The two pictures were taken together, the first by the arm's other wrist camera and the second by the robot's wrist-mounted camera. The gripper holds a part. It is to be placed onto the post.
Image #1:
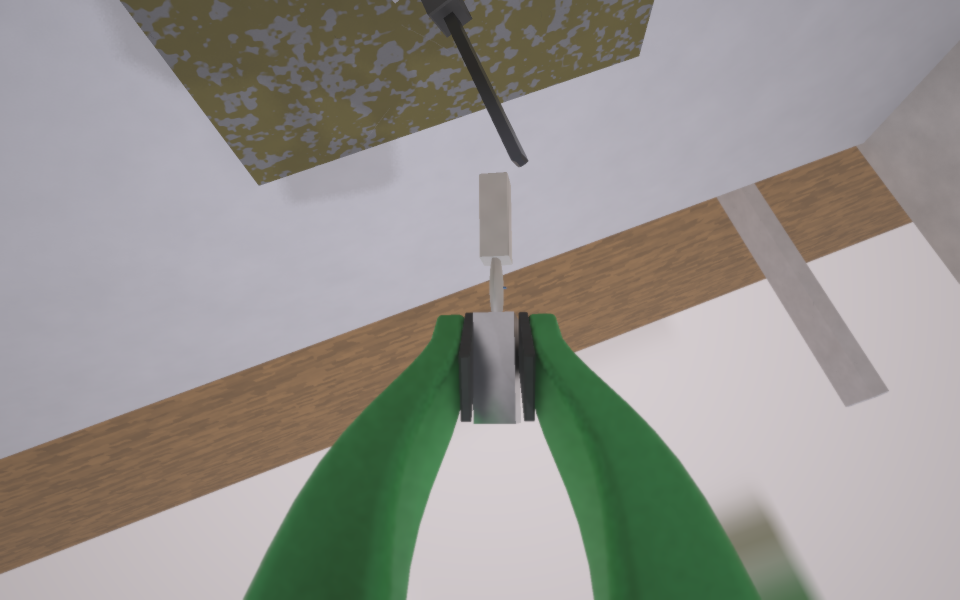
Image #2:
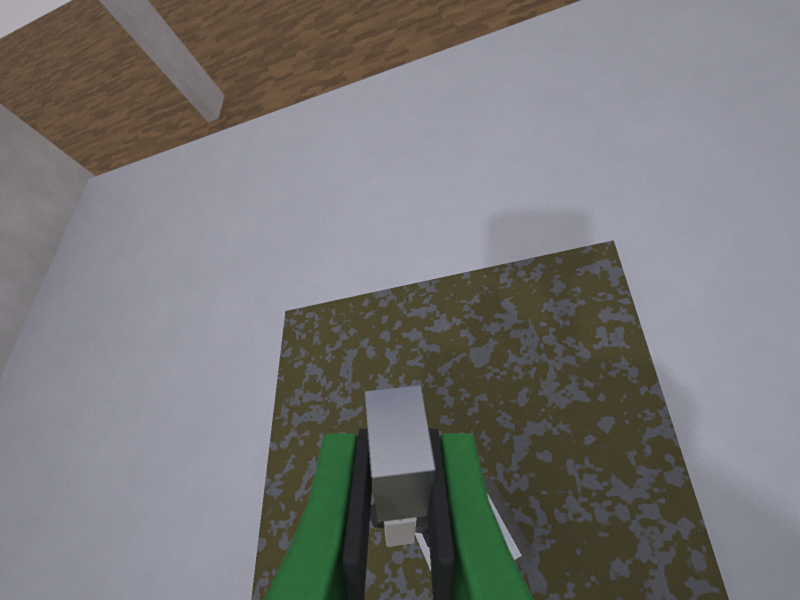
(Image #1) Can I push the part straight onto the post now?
No. Tilt the part's tail end 22° right and 5° closer to the camera, pivoting on its leading end. Turn it 17° counterclockwise, as seen from its tail end. Shift the part 8.3 mm right and 5.7 mm farther from the camera. Then push it straight on.

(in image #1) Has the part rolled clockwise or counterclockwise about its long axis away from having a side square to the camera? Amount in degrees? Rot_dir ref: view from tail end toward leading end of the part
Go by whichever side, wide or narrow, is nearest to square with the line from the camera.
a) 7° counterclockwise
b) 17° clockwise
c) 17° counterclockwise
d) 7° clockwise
a

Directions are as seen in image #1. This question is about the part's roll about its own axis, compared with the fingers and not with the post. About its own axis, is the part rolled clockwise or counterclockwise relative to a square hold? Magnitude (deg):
Counterclockwise, 7°
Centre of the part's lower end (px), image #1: (495, 179)
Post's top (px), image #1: (521, 162)
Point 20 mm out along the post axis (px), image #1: (549, 221)
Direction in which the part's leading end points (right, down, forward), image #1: [-0.01, -0.98, 0.19]
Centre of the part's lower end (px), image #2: (398, 526)
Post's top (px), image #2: (373, 514)
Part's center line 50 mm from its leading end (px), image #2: (398, 460)
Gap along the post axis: 4.5 mm
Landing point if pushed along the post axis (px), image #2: (403, 526)
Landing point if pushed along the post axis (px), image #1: (489, 166)
